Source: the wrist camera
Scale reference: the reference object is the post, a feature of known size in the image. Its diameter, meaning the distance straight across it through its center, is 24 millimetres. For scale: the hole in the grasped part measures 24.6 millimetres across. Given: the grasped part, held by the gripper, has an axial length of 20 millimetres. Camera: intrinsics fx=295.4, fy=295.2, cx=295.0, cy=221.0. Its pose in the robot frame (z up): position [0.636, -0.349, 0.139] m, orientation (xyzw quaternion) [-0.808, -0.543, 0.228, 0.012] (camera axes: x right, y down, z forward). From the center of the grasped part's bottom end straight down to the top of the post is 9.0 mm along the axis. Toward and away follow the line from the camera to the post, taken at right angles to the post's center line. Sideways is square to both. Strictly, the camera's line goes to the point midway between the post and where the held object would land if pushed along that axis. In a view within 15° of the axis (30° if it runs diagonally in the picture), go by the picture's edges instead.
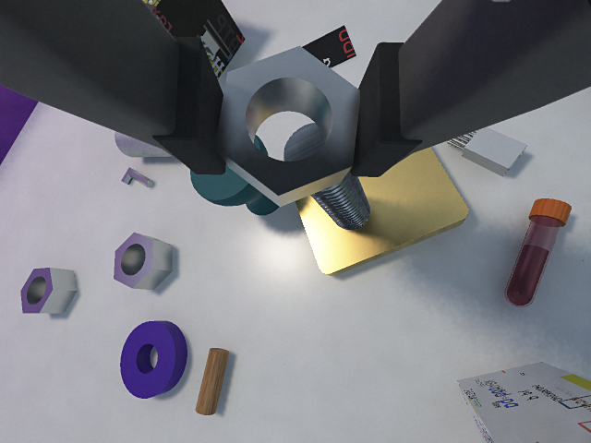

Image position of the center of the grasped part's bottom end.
[288, 144]

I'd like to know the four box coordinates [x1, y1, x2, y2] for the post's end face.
[284, 123, 339, 175]

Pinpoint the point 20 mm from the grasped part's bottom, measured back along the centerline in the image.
[289, 119]

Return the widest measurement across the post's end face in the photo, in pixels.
59 px

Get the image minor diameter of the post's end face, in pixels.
48 px

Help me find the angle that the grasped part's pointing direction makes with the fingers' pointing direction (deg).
0.0°

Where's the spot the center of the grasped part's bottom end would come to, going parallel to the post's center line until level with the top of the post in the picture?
[297, 156]

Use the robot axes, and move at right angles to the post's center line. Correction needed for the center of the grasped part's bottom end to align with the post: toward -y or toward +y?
+y

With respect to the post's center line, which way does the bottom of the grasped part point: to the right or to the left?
Left

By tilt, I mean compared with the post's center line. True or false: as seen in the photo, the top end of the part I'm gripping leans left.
False

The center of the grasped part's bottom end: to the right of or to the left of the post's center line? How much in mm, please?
Left, 6 mm

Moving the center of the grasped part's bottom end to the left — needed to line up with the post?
No

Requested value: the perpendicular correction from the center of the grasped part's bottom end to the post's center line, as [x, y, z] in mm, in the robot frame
[-0.5, 5.7, 0.0]

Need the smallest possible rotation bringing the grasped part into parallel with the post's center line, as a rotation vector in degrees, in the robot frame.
[17, -18, 0]

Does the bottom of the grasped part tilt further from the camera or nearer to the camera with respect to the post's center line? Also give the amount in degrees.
Further, 20.9°

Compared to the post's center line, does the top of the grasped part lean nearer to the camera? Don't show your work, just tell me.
Yes

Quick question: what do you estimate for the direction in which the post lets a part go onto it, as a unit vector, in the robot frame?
[0.00, 0.00, -1.00]
